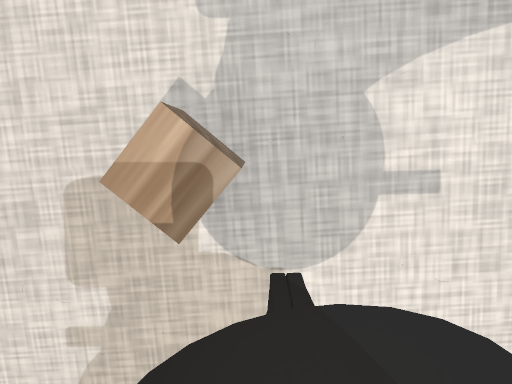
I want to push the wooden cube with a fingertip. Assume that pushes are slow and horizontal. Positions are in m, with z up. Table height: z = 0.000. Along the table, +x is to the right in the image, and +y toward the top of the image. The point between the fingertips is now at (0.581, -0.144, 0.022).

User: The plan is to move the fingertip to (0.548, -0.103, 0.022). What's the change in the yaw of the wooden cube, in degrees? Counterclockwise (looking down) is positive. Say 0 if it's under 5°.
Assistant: 0

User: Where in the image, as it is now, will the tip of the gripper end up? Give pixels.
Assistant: (205, 191)

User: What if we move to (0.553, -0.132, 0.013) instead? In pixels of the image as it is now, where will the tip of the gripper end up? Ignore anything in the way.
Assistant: (221, 253)
